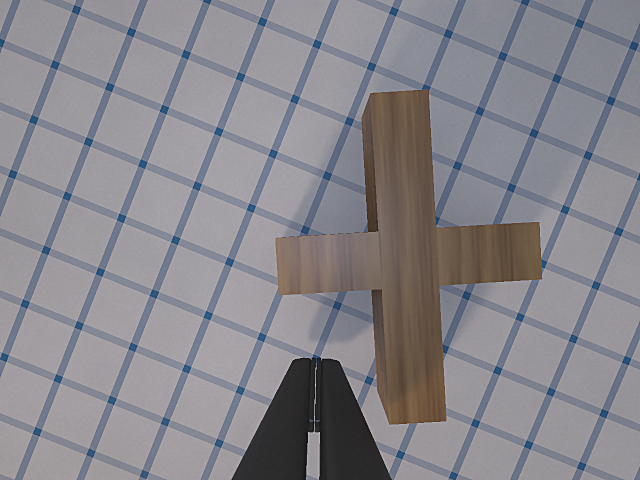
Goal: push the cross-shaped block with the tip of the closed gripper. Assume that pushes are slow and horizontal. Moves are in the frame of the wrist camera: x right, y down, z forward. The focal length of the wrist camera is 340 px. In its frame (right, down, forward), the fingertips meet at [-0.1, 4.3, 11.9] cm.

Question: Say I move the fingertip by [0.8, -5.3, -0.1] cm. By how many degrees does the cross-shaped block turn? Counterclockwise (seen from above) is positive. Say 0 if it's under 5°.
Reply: -27
